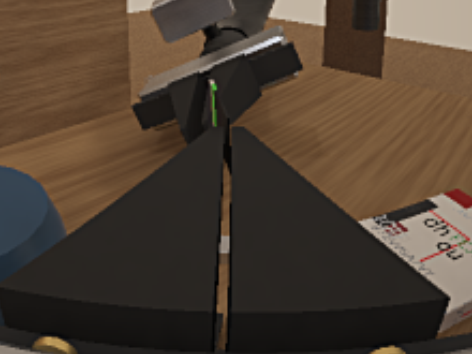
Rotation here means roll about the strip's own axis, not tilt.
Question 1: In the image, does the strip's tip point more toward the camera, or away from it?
Away
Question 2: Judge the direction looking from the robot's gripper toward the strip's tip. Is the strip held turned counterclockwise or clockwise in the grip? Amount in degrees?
Counterclockwise, 4 degrees
